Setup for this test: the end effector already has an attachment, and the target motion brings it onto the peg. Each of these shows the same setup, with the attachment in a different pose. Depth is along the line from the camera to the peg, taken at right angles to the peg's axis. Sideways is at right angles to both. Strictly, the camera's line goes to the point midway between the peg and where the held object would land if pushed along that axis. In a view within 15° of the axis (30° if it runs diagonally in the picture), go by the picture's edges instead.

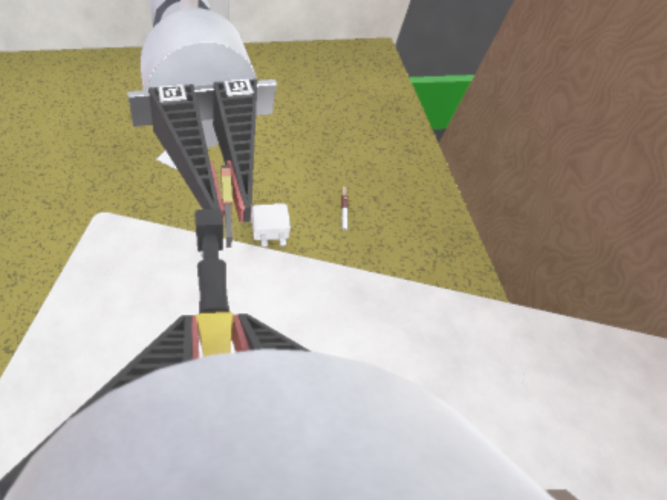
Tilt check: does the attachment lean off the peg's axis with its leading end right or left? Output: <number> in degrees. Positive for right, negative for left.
-2
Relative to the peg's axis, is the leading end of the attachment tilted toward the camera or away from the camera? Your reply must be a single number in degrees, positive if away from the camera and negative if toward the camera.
2
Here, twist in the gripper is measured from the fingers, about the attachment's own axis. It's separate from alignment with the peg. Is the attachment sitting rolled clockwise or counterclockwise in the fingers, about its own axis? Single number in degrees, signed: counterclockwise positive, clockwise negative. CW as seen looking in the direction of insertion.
3
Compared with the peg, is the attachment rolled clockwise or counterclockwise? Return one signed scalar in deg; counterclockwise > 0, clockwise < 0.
2
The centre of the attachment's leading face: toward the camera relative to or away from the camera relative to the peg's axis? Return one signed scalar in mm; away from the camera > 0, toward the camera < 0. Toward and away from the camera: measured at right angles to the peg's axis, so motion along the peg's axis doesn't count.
-20
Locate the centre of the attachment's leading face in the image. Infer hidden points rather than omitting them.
x=208, y=222
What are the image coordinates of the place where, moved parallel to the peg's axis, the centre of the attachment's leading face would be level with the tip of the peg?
x=208, y=217

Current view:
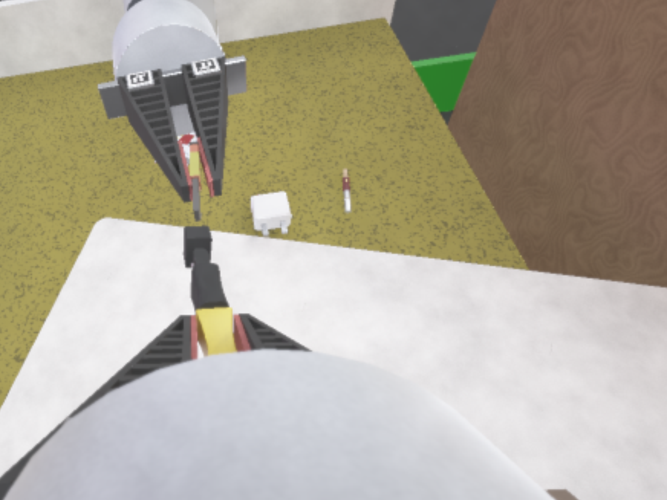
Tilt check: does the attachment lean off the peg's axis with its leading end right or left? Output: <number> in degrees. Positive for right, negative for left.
-6
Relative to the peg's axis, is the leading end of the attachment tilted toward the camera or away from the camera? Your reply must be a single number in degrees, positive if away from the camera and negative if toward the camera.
12
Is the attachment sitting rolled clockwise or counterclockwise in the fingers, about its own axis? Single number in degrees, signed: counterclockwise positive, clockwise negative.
-3
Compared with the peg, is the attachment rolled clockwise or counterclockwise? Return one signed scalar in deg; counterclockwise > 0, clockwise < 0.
-10
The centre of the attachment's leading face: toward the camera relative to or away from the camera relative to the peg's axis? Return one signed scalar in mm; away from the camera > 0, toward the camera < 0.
5
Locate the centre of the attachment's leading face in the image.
x=195, y=240
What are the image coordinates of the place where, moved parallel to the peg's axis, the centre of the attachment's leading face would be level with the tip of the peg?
x=195, y=222

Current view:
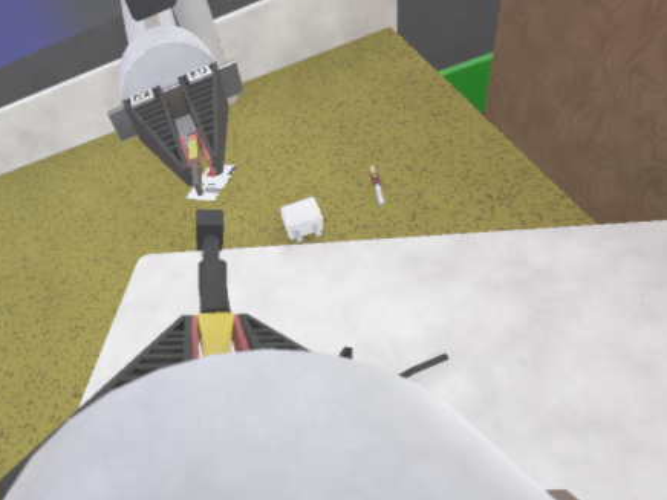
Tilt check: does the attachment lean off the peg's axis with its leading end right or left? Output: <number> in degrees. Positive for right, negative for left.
1
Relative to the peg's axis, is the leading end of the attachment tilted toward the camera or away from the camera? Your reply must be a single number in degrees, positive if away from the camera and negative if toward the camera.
-8
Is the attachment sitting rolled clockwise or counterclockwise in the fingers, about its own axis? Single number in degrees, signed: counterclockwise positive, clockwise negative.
0
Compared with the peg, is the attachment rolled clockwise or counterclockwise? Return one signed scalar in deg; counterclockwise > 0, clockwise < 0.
-19
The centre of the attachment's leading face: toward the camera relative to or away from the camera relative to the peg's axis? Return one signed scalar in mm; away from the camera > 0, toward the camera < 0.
-1
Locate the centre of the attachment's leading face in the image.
x=209, y=222
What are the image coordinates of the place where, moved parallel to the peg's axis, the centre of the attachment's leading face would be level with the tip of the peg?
x=205, y=188

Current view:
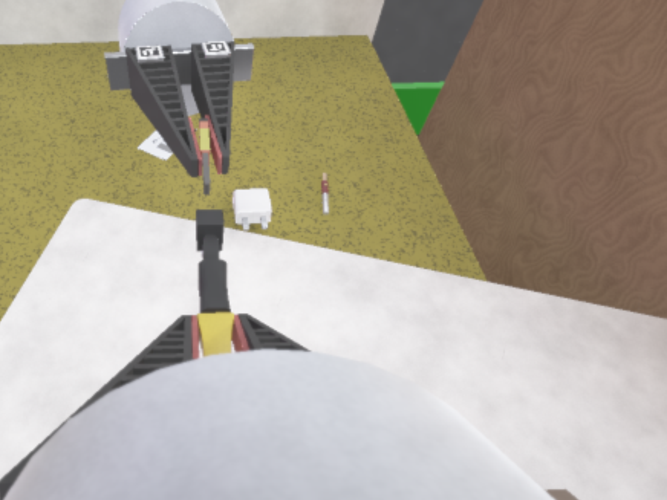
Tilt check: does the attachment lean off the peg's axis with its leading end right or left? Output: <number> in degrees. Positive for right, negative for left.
0
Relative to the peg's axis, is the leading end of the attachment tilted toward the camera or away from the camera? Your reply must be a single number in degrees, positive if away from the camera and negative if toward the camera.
0
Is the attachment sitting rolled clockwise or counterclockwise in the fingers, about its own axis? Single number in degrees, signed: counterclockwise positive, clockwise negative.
0
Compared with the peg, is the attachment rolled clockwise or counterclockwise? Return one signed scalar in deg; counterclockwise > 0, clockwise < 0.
0
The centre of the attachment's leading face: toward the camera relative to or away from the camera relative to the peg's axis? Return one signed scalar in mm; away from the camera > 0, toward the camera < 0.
0
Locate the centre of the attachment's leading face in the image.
x=209, y=222
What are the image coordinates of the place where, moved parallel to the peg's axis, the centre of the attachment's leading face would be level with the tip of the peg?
x=207, y=189

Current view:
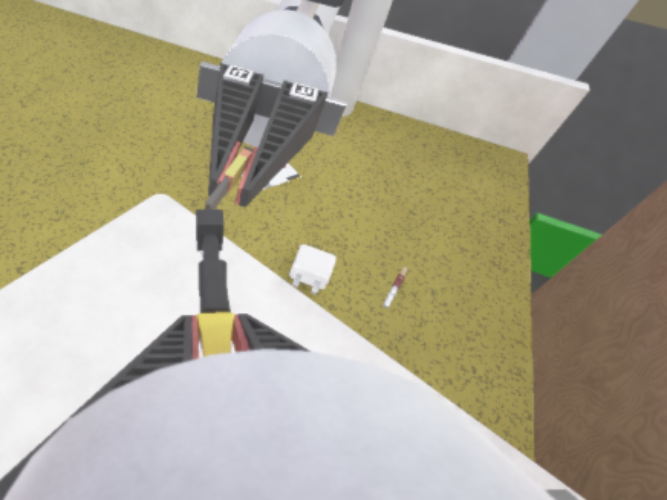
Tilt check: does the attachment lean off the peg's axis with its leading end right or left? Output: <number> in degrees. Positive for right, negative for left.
-26
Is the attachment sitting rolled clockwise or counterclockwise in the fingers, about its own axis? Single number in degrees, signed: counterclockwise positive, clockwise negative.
0
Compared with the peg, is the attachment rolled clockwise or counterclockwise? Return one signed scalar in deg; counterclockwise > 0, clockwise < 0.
6
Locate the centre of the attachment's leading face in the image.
x=209, y=222
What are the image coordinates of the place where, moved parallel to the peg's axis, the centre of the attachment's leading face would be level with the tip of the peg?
x=215, y=213

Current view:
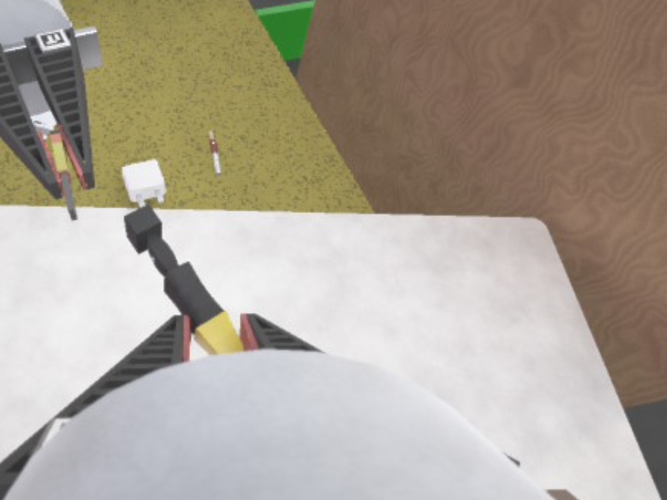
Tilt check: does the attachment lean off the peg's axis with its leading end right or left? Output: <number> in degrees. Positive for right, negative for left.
-17
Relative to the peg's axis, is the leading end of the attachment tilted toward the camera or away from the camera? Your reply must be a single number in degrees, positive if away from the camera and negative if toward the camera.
-7
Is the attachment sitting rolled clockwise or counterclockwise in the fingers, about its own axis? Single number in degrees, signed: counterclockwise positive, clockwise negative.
-5
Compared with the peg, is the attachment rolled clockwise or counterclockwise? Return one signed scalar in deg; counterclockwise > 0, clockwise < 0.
0
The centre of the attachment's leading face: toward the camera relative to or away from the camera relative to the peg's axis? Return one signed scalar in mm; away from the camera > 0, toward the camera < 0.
-15
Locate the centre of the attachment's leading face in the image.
x=137, y=220
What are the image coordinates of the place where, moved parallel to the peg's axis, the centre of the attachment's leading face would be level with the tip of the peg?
x=125, y=182
